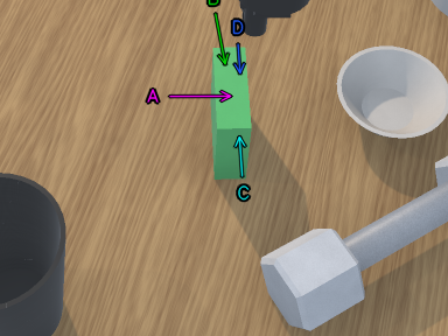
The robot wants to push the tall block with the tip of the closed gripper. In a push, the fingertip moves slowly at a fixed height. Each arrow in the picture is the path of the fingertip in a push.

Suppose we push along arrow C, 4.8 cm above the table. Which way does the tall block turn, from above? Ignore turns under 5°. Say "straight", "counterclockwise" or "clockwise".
straight
